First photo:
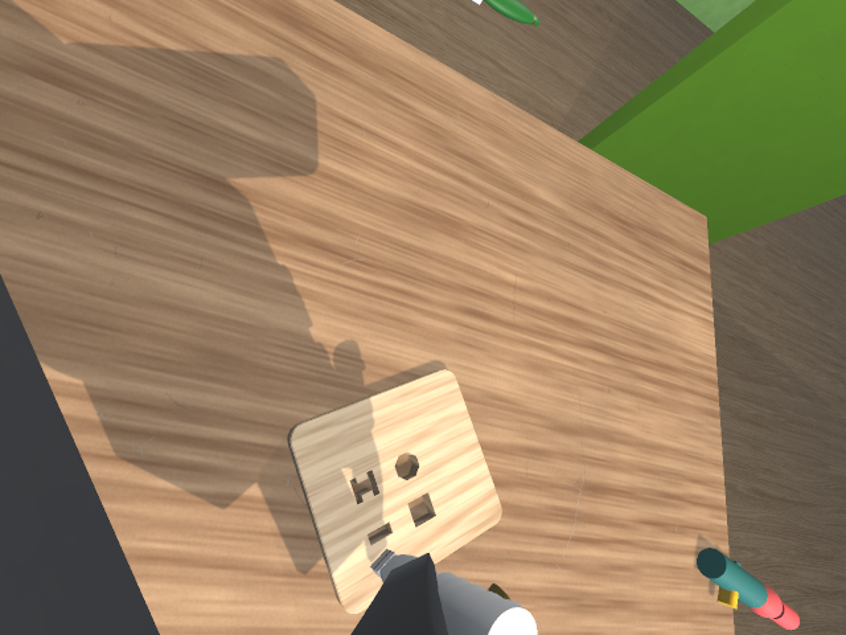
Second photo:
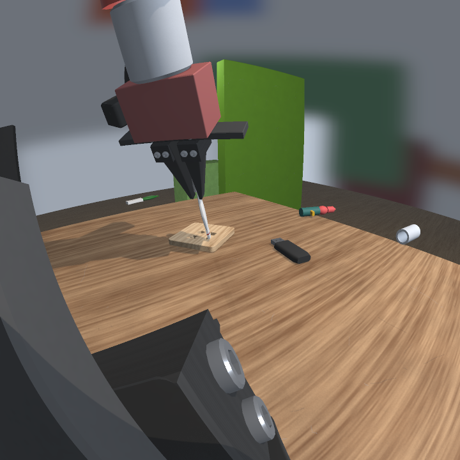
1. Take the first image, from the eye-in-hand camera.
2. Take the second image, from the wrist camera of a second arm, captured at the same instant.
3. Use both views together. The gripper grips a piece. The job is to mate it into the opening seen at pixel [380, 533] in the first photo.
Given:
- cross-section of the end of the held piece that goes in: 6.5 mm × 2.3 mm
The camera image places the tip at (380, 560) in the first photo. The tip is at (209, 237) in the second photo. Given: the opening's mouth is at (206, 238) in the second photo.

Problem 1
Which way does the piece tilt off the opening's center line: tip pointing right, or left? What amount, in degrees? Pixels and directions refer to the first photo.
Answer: right, 7°
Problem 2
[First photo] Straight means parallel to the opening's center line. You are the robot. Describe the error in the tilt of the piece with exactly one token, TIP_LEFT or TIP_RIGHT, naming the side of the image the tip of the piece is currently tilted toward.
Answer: TIP_RIGHT
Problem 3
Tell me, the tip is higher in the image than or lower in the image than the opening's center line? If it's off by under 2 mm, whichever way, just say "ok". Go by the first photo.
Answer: lower
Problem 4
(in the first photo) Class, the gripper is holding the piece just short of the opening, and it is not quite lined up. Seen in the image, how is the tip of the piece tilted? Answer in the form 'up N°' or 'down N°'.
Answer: down 8°
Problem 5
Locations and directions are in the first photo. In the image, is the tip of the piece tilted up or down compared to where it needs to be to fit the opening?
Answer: down
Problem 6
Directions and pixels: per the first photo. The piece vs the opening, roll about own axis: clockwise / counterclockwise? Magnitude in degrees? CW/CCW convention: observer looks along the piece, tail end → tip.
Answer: counterclockwise, 18°
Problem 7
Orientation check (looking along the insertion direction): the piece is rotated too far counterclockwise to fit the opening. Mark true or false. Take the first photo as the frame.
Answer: True
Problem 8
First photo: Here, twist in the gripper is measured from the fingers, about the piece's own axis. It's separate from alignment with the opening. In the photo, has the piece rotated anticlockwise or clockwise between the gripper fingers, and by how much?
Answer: It has rotated 12° anticlockwise between the fingers.
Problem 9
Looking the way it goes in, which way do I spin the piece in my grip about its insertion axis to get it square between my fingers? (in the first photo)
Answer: Clockwise
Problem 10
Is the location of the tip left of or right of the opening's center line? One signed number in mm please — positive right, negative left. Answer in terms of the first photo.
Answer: -0.8
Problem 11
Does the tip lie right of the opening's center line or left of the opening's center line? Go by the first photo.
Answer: left
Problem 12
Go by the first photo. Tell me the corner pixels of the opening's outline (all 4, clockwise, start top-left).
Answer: (367, 534), (389, 522), (392, 532), (370, 545)
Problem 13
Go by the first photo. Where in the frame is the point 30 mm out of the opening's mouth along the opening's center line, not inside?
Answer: (422, 561)
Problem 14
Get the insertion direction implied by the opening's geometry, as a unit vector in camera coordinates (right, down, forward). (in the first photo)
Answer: [-0.43, 0.23, 0.87]
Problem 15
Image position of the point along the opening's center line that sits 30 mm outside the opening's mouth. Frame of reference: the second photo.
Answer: (204, 211)
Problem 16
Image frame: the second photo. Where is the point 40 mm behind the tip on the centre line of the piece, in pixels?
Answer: (200, 201)
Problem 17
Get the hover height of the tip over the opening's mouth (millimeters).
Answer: 3.1 mm
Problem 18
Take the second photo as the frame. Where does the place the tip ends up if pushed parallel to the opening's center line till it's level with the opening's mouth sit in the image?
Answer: (209, 240)
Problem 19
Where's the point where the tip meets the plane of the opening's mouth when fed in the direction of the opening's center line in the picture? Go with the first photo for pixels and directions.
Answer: (377, 557)
